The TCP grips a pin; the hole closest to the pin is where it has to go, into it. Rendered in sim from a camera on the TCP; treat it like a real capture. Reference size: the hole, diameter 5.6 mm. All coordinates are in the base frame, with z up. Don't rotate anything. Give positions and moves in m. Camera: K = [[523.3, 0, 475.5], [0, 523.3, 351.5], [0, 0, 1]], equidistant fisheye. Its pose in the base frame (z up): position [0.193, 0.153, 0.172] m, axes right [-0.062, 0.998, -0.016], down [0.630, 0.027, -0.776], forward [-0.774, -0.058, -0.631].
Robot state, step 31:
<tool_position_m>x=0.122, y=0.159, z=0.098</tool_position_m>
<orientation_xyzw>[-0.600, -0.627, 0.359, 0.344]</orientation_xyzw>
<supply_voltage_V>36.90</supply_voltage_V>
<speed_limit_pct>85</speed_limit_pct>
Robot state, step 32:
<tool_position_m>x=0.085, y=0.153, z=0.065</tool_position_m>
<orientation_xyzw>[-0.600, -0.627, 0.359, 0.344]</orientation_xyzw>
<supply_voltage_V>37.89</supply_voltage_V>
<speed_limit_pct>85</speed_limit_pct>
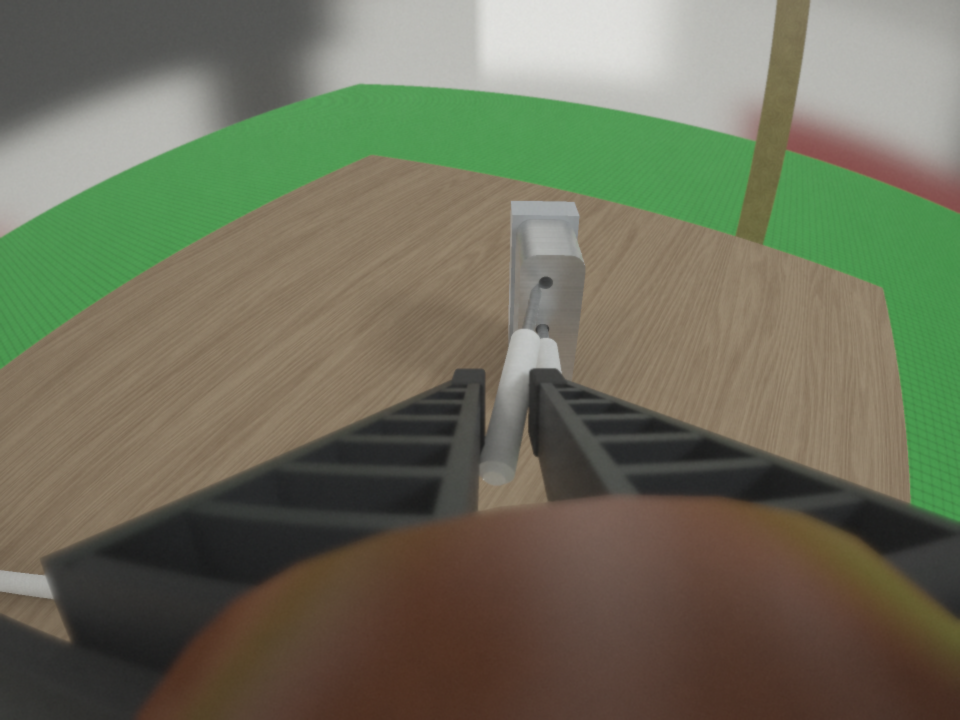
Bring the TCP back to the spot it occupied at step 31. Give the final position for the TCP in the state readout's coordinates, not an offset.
x=0.122, y=0.159, z=0.098
